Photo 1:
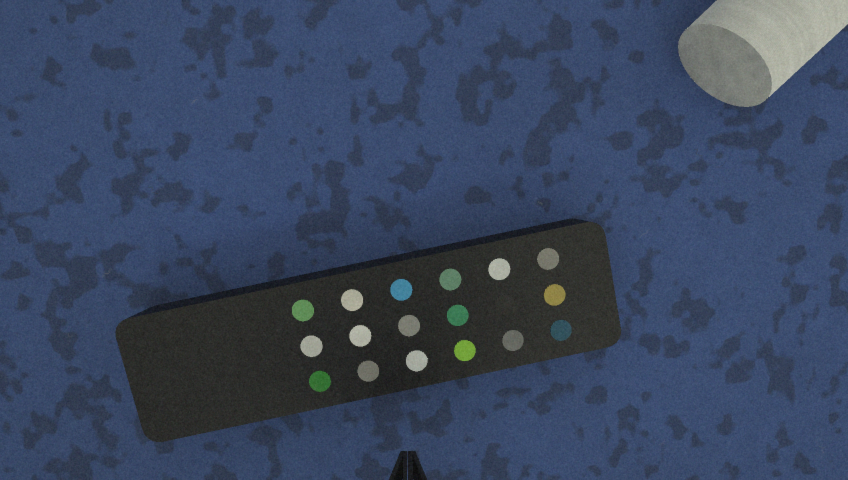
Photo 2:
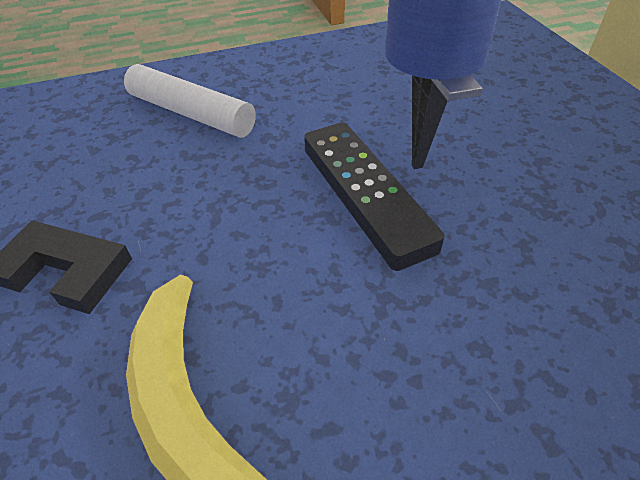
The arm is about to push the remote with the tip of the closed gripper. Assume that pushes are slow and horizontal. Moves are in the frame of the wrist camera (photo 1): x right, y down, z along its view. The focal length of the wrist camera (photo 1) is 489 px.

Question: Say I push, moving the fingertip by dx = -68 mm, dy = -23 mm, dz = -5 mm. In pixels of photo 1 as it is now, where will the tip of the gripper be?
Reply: (204, 400)

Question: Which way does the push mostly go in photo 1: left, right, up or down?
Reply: left

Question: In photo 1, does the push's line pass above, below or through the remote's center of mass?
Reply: Below it

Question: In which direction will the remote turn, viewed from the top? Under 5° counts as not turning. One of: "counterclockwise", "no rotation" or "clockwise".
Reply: clockwise
